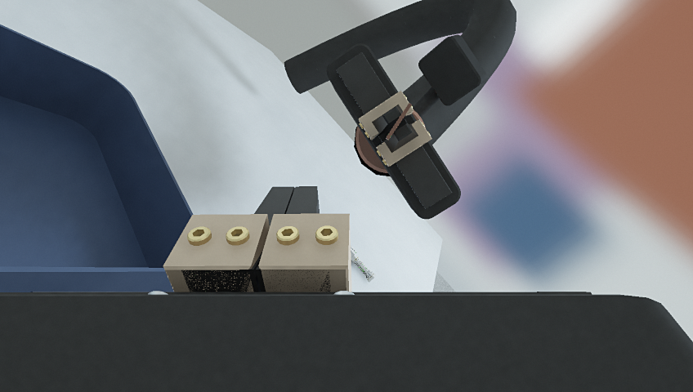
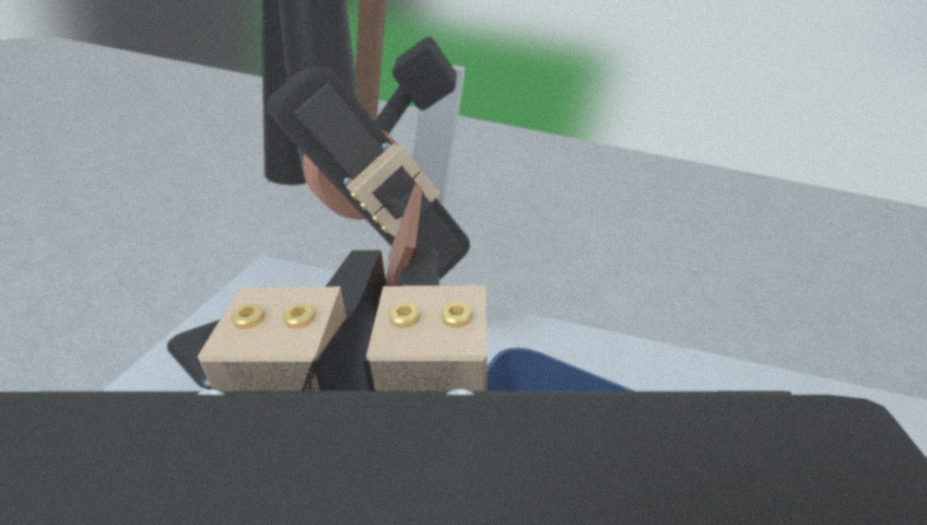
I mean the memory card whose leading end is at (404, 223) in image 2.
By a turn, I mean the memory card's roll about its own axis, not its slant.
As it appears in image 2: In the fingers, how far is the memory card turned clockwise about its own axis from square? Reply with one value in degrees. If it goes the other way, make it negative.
23
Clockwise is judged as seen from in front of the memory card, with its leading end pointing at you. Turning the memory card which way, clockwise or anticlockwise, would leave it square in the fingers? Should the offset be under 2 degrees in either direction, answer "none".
Clockwise
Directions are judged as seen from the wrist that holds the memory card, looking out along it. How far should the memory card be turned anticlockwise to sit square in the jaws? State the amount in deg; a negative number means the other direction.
23
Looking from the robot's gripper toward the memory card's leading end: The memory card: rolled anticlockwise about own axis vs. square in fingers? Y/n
No
